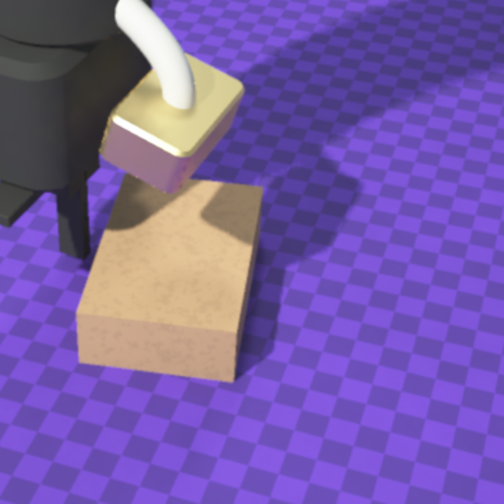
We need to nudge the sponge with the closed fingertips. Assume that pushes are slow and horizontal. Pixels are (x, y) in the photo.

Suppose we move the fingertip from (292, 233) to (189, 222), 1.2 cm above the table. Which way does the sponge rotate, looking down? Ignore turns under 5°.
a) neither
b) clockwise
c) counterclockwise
c
